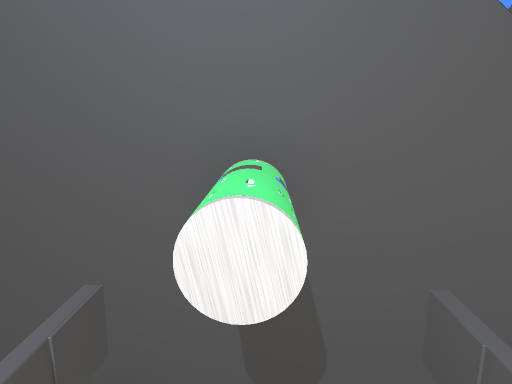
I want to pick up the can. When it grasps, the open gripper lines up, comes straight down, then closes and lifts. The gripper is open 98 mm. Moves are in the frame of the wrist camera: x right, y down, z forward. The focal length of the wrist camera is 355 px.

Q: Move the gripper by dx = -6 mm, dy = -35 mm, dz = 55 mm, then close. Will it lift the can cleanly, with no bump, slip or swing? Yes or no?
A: Yes

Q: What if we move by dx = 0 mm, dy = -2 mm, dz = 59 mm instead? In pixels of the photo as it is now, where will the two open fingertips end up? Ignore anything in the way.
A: (158, 270) and (365, 273)

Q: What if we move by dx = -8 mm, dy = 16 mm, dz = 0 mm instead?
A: (79, 371) and (397, 378)
